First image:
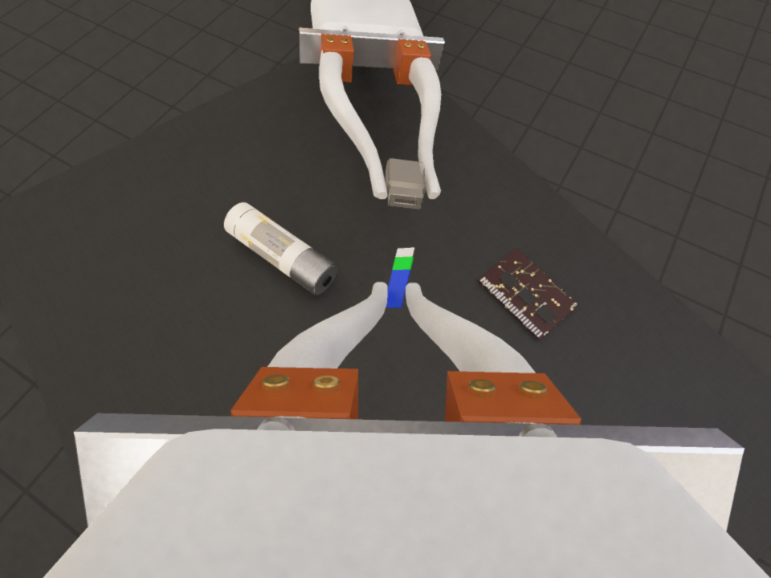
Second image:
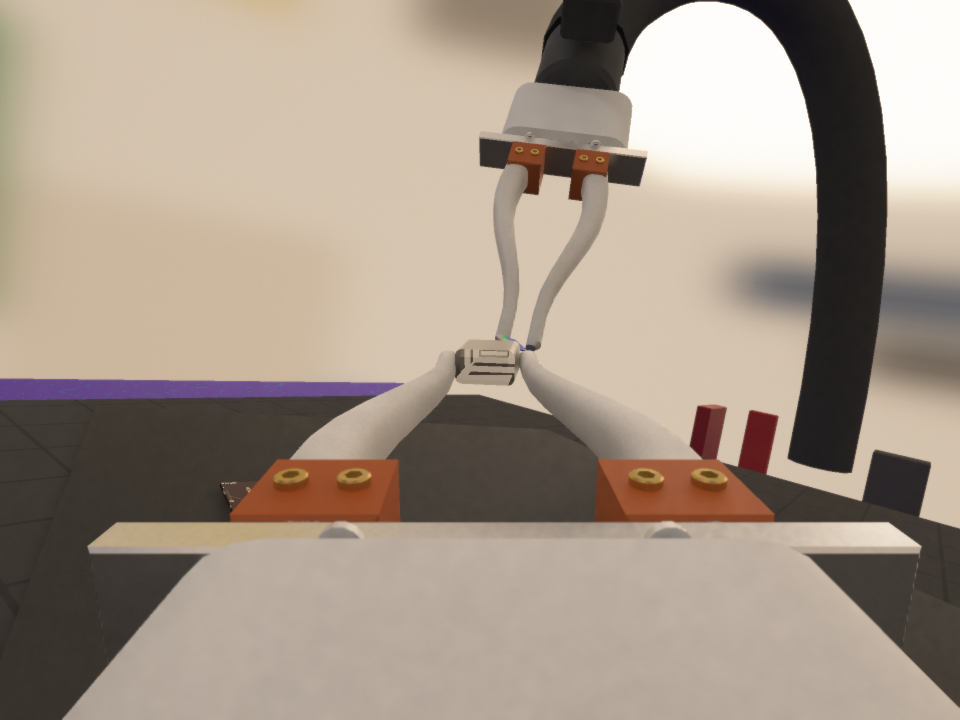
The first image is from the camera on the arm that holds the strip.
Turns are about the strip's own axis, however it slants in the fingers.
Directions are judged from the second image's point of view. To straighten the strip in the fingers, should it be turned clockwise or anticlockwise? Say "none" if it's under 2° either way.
Anticlockwise
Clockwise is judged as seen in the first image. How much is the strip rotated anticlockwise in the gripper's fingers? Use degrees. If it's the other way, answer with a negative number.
+30.4
